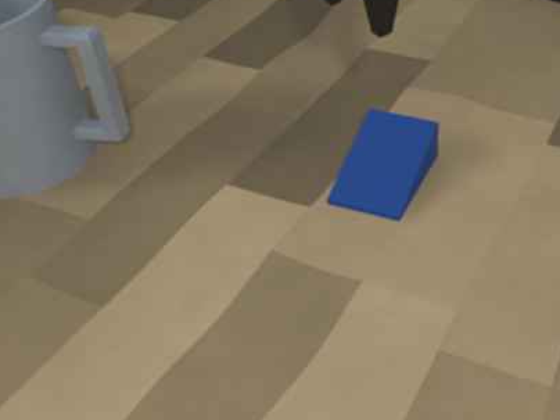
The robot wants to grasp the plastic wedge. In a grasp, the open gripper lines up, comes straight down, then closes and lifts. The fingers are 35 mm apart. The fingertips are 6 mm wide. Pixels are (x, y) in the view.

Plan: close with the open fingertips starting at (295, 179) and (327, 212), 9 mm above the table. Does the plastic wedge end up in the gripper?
No.
